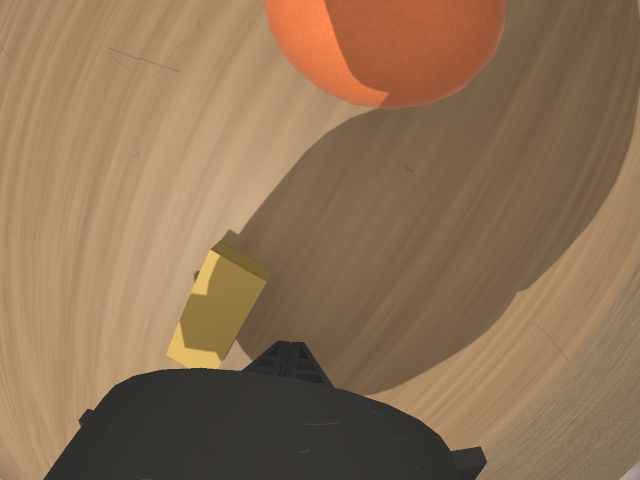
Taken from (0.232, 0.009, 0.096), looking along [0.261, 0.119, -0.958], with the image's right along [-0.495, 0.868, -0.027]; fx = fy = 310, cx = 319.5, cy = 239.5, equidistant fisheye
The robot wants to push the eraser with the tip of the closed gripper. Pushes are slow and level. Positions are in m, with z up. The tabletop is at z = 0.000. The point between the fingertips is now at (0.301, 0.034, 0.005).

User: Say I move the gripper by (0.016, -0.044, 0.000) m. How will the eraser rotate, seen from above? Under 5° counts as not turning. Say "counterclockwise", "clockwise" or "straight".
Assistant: clockwise

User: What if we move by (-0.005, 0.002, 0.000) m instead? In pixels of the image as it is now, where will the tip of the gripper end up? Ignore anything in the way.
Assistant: (301, 348)

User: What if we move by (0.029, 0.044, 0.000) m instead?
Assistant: (349, 434)

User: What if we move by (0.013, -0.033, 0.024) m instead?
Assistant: (175, 379)
